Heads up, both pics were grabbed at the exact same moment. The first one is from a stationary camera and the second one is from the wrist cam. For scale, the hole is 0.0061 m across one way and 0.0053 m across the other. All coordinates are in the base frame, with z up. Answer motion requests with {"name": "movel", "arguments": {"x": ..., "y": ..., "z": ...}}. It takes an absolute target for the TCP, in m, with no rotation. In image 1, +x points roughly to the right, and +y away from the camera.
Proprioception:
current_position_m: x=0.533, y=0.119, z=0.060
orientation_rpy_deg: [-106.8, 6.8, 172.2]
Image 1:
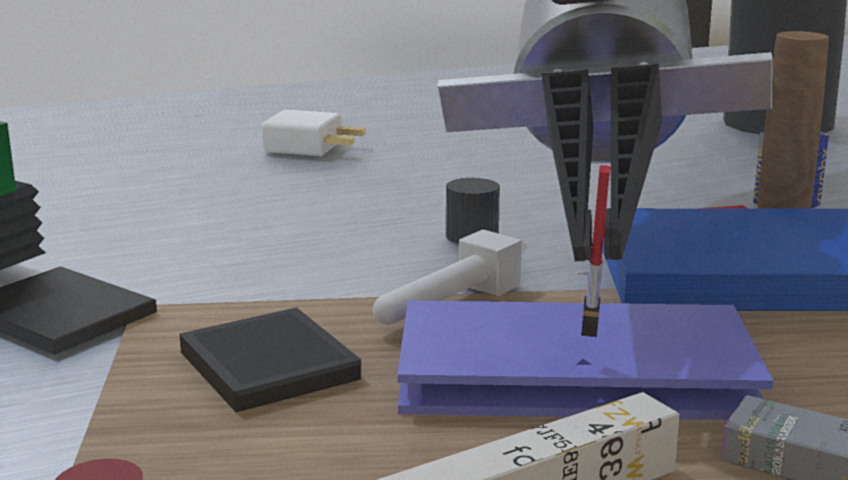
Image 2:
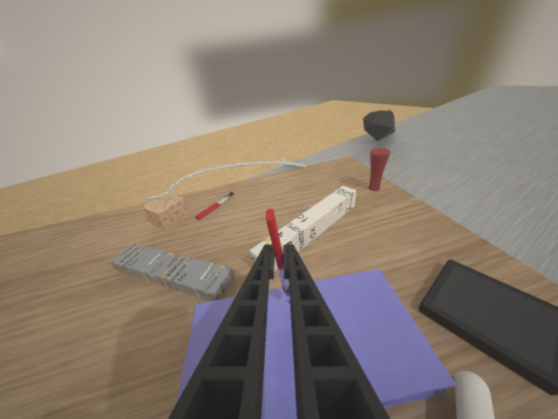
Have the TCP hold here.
{"name": "movel", "arguments": {"x": 0.533, "y": 0.119, "z": 0.060}}
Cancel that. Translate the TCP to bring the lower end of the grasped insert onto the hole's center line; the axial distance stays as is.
{"name": "movel", "arguments": {"x": 0.532, "y": 0.119, "z": 0.060}}
